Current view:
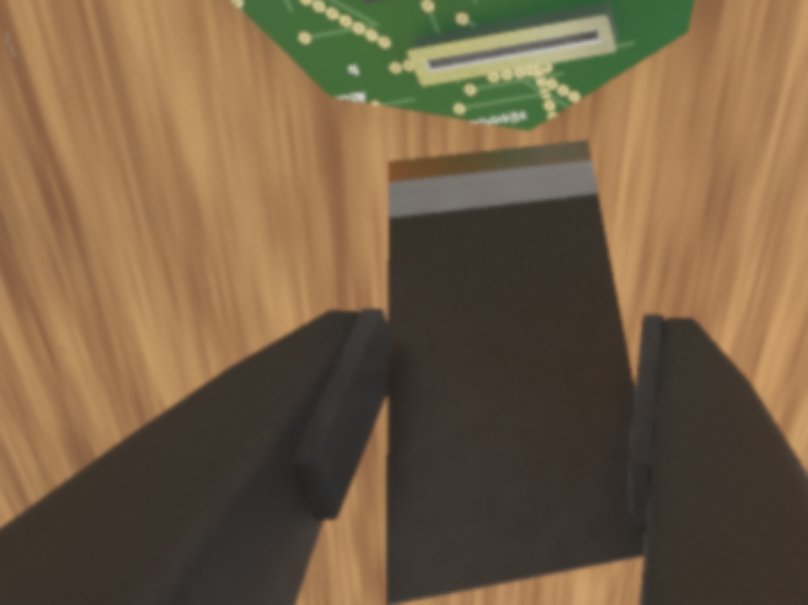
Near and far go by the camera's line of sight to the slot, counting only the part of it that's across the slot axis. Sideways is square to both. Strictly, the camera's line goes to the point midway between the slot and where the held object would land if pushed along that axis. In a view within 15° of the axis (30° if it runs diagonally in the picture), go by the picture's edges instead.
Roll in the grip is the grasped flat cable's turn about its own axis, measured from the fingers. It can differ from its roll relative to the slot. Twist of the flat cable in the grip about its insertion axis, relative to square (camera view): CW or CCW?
CW
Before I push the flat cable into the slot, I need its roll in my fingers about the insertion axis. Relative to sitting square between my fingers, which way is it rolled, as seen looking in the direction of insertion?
Clockwise
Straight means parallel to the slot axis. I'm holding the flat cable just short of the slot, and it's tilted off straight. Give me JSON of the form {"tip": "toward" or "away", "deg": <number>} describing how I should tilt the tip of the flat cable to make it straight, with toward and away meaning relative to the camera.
{"tip": "away", "deg": 7}
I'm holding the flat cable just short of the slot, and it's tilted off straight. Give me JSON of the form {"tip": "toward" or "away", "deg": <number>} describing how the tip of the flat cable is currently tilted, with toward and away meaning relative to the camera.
{"tip": "toward", "deg": 7}
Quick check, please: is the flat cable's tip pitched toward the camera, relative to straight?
Yes
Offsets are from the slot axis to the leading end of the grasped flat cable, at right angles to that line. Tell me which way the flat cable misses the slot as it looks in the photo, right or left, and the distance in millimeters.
Right, 1.7 millimeters
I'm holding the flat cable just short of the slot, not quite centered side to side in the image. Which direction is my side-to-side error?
Rightward.
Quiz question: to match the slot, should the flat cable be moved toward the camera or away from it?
Toward it
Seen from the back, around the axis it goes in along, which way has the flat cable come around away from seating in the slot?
Clockwise
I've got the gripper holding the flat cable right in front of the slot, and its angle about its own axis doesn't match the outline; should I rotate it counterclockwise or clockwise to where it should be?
Rotate it 12° counterclockwise.
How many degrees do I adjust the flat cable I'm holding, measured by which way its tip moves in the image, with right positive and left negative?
16°
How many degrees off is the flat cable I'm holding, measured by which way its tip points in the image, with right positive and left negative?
-16°
